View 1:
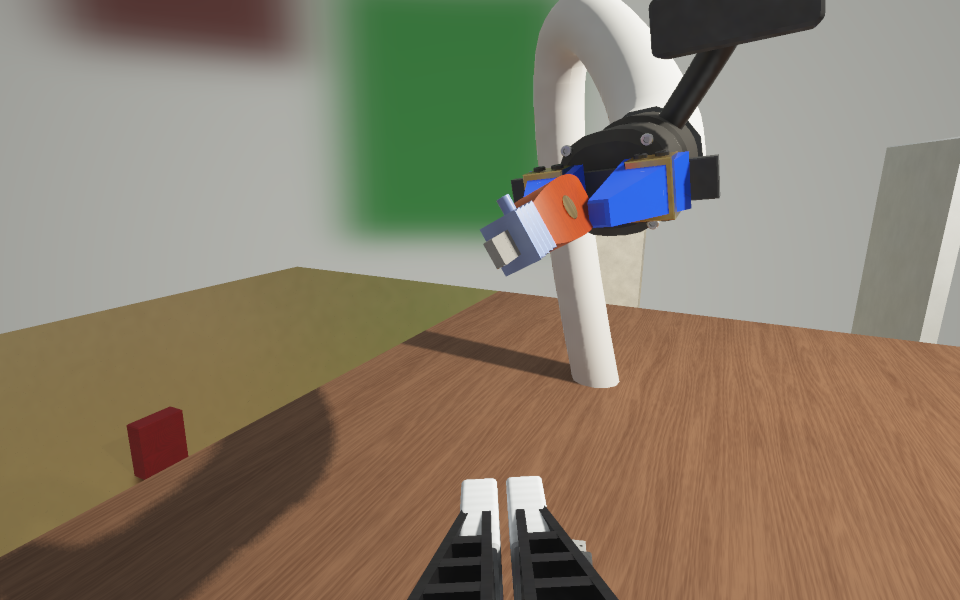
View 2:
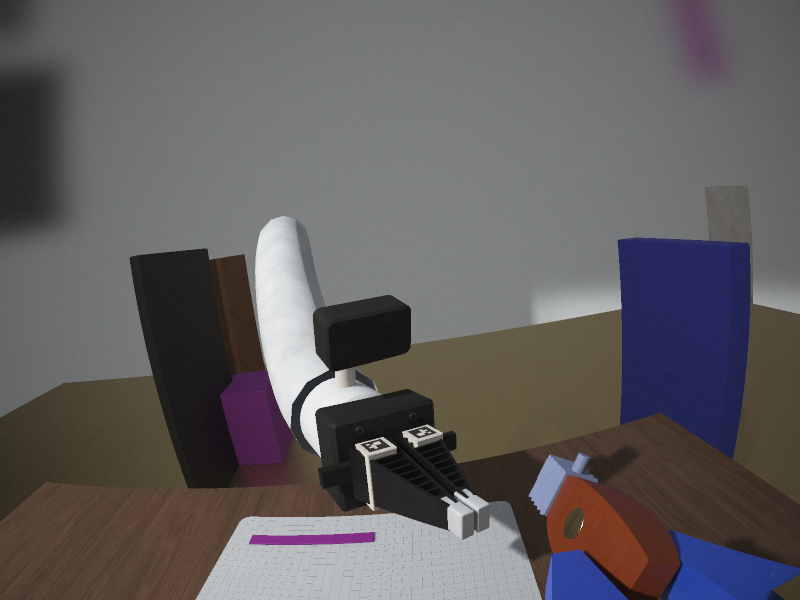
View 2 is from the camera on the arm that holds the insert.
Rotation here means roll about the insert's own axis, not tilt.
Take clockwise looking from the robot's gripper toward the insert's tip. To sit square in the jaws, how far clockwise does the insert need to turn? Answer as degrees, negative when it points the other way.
-22
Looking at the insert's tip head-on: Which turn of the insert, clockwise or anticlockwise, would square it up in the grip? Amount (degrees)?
22° clockwise
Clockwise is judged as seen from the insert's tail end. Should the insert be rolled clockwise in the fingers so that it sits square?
no
